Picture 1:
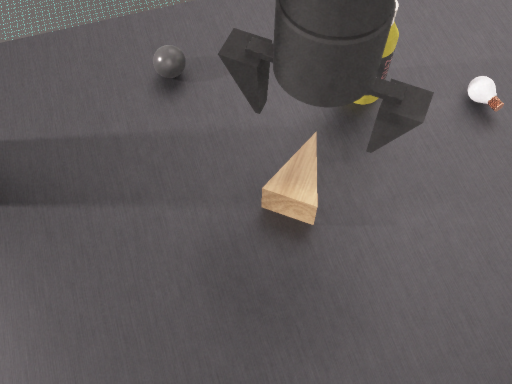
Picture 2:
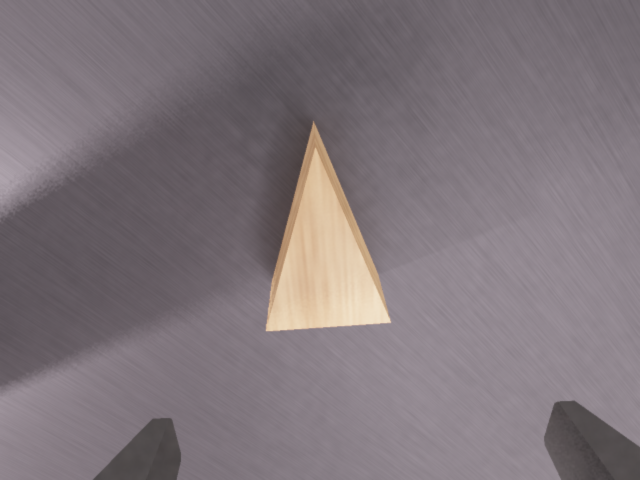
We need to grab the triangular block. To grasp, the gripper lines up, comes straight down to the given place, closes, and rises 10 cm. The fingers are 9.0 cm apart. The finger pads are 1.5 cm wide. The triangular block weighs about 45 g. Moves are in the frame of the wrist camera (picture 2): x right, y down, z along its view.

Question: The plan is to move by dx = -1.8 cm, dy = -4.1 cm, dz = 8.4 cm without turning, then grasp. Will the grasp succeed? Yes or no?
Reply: Yes

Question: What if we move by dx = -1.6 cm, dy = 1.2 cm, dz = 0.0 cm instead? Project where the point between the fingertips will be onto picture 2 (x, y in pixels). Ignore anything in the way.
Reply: (297, 479)

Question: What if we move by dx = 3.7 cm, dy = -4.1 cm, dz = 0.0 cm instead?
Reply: (517, 259)

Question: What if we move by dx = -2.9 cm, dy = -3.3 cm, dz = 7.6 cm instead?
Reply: (275, 269)

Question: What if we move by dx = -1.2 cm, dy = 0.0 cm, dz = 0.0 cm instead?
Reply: (312, 430)

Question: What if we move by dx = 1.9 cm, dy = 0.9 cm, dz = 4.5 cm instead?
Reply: (405, 398)

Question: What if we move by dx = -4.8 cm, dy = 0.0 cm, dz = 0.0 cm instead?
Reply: (165, 428)

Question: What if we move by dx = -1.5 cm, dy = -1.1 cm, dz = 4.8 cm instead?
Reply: (307, 337)
